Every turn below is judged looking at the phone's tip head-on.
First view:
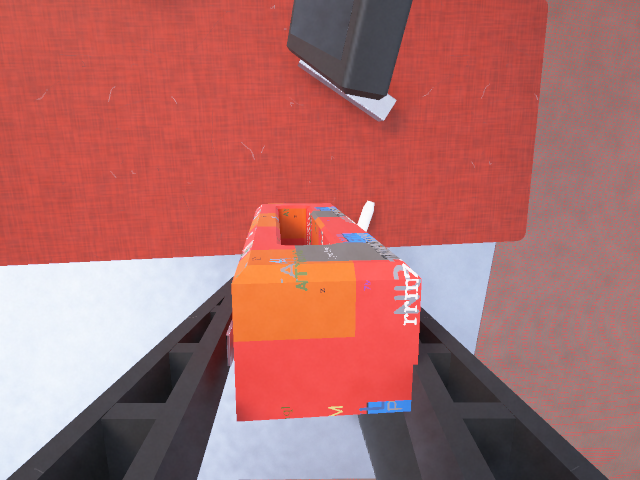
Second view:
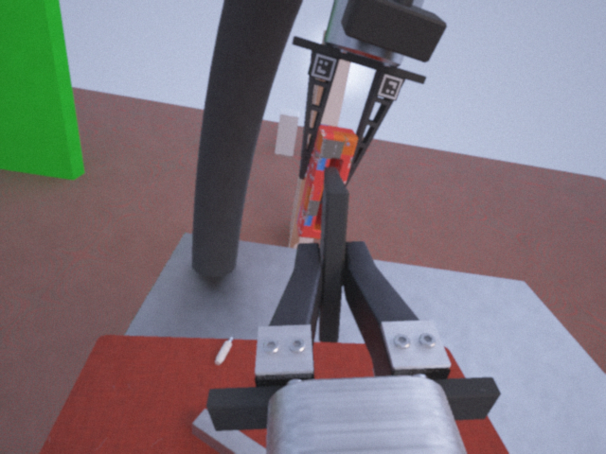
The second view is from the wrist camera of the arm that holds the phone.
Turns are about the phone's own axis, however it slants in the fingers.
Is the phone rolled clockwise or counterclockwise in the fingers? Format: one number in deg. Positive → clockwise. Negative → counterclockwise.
-4
